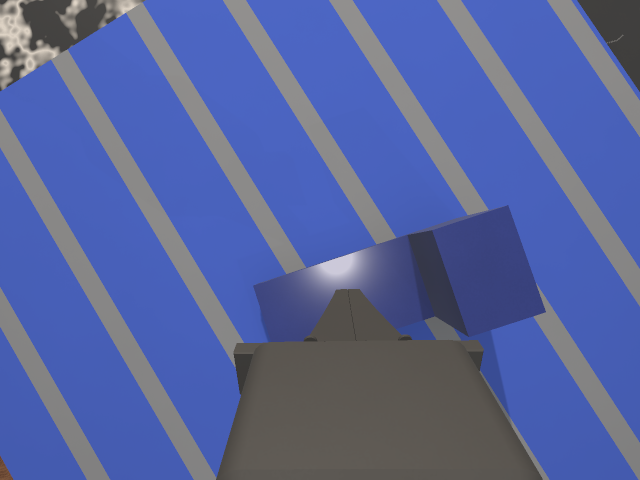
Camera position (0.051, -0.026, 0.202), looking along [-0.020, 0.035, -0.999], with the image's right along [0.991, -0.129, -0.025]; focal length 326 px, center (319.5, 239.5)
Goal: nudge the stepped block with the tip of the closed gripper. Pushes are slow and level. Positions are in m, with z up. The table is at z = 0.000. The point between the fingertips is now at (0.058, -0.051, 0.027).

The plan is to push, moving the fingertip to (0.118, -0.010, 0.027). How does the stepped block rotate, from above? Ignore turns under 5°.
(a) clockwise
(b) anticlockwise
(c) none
a
